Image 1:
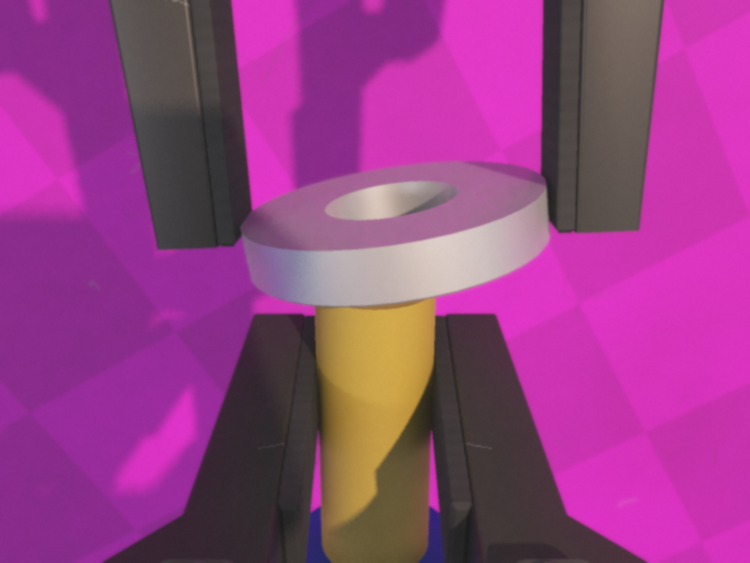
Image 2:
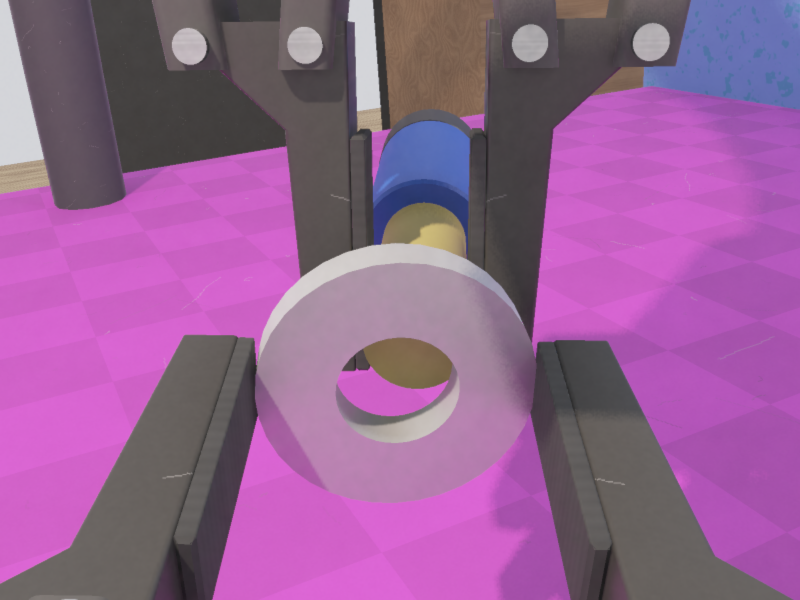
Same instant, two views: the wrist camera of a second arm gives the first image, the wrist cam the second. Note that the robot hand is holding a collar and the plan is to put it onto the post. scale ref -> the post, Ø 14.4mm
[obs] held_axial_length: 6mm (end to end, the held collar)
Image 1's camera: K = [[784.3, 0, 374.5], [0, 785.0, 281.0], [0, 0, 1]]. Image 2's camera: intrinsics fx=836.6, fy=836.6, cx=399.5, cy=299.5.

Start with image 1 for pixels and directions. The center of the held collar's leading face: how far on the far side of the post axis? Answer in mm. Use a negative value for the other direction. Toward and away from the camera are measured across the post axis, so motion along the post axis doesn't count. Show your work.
Image 1: leading end at [398, 248], post at [375, 285]
Image 2: leading end at [393, 366], post at [415, 342]
Let g be the gap along the axis, d the offset away from image 1's camera, and s the offset to the right in image 1
s ≈ 2.7 mm
In image 1 it looks 4.3 mm out along the axis: 0.93 g + 0.38 d - 0.01 s = 4.3
In image 2 it looks 3.3 mm out along the axis: 0.47 g + 0.88 d + 0.06 s = 3.3
Solving: g = 4.1 mm, d = 1.4 mm
So: 1.4

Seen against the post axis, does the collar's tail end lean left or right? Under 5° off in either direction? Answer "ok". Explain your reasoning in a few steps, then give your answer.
Leading end at [398, 248]
10 mm back along its center line: [386, 165]
If it were straight, that would be at [399, 165]
The difference has a component of 13.3 px left
At about 8.82 px/mm, that's 13.3 / 8.82 = 1.5 mm
Its tail end leans asin(1.5 / 10) = 9° that way, so its leading end points right
So: left
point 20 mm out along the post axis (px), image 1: [375, 114]
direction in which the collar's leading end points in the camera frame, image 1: [0.15, 0.93, 0.34]
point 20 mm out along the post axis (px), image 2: [409, 426]
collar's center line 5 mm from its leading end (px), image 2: [397, 387]
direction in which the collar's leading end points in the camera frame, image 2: [-0.10, -0.45, 0.89]
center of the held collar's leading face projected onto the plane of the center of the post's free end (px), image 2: [395, 351]
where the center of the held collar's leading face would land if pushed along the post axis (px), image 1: [398, 280]
